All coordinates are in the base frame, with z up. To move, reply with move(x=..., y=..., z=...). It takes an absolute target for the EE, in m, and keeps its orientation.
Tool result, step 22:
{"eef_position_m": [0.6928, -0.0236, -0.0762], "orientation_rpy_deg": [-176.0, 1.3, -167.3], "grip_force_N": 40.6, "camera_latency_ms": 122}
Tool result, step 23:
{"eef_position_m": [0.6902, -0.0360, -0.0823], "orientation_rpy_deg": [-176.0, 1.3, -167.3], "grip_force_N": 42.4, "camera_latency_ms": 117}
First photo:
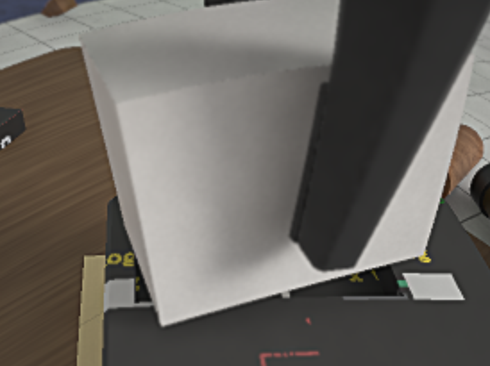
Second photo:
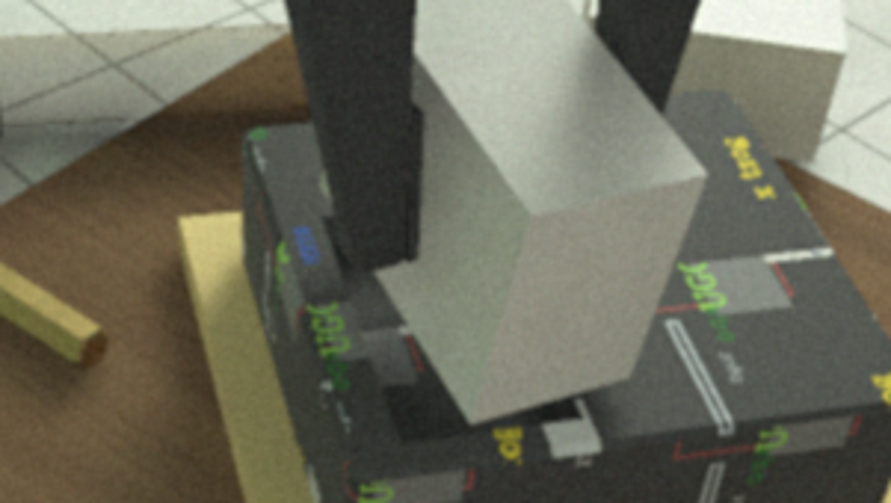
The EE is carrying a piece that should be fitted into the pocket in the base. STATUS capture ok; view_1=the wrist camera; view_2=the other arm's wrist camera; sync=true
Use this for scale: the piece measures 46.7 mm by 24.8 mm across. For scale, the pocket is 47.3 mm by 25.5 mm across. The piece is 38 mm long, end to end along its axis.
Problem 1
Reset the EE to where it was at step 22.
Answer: move(x=0.6928, y=-0.0236, z=-0.0762)
